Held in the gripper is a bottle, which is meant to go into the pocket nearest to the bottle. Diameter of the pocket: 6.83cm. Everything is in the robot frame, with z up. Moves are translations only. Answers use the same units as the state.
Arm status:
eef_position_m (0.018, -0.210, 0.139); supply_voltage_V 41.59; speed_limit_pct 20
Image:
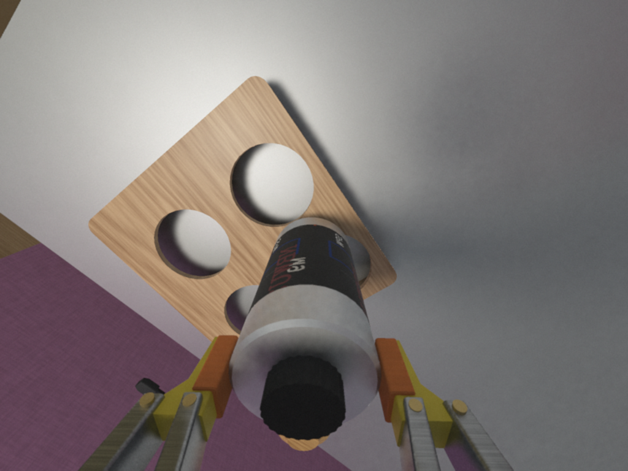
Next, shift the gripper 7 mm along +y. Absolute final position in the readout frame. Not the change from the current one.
(0.018, -0.203, 0.139)

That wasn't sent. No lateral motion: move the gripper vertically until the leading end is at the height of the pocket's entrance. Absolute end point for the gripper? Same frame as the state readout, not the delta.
(0.018, -0.210, 0.131)
